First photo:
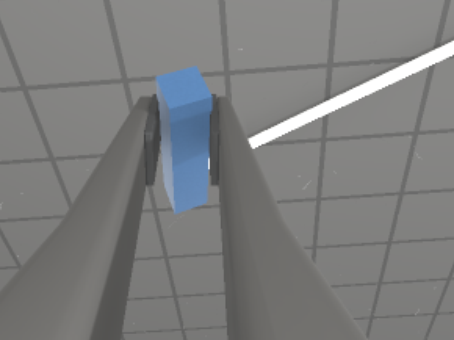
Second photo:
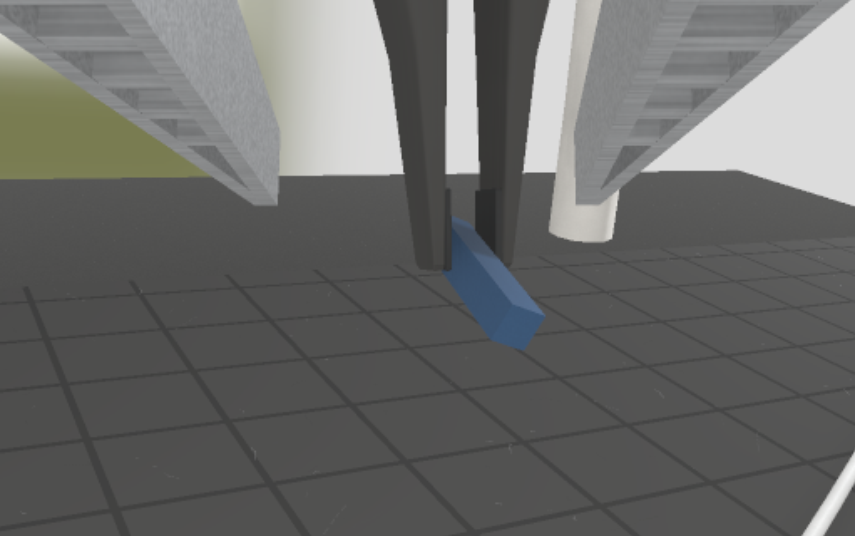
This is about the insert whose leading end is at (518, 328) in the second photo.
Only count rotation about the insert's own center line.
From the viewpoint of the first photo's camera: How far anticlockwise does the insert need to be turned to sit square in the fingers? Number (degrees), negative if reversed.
-21.0
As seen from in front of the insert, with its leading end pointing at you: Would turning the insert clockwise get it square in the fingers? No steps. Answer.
no
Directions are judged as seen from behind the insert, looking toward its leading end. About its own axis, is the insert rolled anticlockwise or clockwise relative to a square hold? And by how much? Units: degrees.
21.0 degrees anticlockwise
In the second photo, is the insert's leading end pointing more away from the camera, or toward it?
toward
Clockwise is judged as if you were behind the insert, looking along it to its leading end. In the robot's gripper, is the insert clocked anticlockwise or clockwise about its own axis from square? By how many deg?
21.0 degrees anticlockwise
